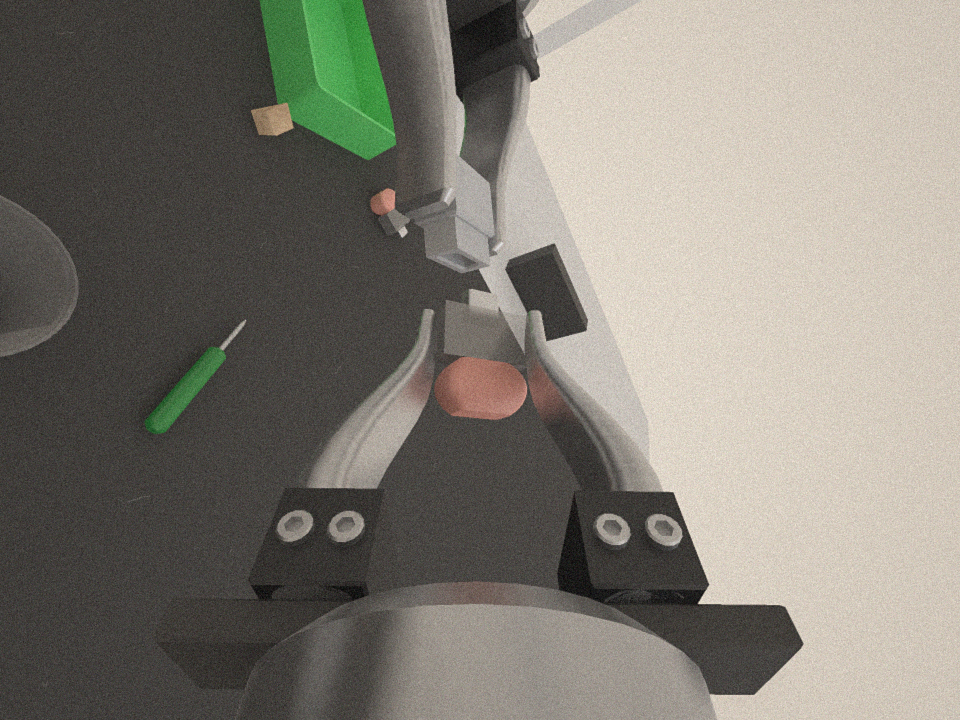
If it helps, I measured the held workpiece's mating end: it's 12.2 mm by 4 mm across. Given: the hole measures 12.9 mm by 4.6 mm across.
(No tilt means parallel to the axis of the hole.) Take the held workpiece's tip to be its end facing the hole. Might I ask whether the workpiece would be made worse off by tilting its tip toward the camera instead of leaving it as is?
No

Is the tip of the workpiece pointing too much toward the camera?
No

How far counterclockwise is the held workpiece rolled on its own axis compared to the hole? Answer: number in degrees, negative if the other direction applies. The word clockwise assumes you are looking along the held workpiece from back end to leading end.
35

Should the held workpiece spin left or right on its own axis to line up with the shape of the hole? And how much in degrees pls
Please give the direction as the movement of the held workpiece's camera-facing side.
right, 35°
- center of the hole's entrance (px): (459, 261)
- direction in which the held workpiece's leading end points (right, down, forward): [0.01, -0.96, 0.29]

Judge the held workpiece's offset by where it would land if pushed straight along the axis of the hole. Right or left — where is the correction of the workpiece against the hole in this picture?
Left

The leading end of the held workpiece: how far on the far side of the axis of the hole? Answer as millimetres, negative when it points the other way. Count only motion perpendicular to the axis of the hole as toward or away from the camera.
28.8

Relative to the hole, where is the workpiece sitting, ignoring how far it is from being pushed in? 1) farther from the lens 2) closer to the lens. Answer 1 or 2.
1

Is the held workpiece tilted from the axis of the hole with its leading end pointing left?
no
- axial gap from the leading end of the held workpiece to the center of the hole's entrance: 1.2 mm
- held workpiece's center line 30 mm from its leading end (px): (480, 387)
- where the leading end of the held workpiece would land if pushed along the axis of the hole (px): (481, 290)
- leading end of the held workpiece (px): (481, 294)
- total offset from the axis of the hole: 29.3 mm
